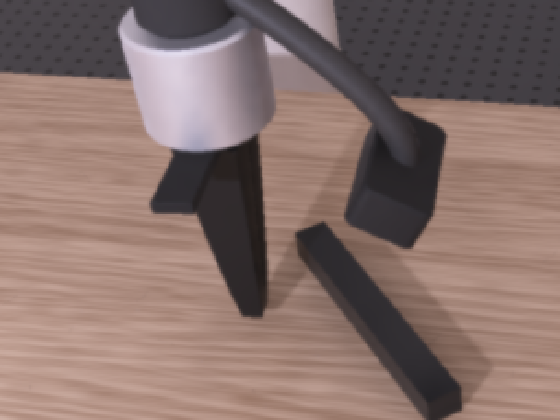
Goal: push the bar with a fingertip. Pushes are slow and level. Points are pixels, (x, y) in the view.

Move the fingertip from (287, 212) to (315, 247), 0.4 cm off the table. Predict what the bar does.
It slides along with almost no turn.
